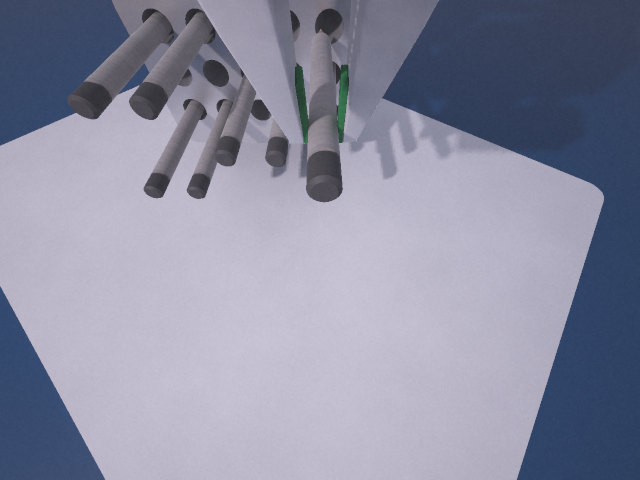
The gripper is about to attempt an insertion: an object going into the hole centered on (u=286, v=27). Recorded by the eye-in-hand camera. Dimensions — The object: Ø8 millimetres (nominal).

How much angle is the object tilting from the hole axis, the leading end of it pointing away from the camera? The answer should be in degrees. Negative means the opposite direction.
3
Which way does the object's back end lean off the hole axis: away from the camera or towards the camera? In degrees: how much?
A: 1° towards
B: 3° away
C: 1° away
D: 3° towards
D
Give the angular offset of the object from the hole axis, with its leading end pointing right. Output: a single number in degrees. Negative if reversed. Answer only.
-1
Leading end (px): (320, 30)
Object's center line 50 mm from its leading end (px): (321, 82)
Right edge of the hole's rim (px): (300, 31)
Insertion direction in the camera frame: [0.03, -0.85, 0.53]
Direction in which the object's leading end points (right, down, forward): [-0.01, -0.82, 0.57]
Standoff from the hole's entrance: 3 mm
